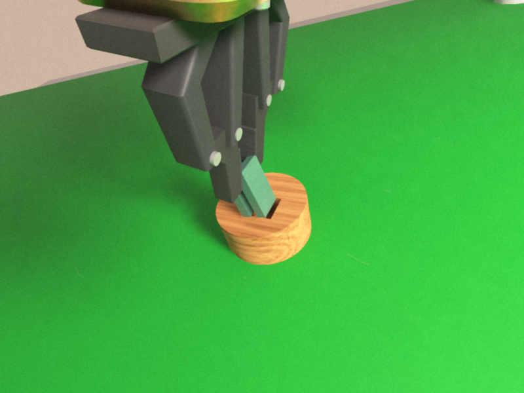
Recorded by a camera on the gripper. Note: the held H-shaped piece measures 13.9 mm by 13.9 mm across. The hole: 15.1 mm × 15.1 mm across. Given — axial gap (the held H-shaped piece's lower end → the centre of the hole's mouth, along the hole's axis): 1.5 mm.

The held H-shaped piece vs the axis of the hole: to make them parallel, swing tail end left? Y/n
No
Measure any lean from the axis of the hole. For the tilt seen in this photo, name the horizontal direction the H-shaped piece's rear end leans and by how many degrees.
Left, 9°
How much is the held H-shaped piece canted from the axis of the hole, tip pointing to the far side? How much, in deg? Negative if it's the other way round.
-7
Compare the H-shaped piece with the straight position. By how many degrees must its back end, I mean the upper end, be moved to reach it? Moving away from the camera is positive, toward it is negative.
-7°
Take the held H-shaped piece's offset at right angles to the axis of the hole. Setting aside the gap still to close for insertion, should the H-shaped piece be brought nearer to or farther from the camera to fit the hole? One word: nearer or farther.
farther
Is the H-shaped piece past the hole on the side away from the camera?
No
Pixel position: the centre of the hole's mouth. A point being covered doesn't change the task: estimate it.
(263, 206)
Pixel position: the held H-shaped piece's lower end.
(259, 208)
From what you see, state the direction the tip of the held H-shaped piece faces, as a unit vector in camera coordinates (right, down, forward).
[0.39, 0.75, 0.54]
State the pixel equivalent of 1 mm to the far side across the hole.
1.3
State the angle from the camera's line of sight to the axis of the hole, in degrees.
48
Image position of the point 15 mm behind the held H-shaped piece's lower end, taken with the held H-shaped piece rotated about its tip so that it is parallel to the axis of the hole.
(253, 186)
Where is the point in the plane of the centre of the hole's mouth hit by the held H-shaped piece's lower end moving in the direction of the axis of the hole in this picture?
(260, 210)
